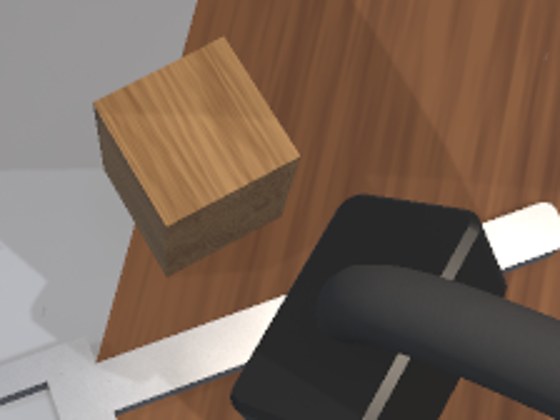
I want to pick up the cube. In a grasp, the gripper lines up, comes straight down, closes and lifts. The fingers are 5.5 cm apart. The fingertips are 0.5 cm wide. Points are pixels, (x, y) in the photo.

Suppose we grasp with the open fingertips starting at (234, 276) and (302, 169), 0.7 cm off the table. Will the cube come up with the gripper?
No
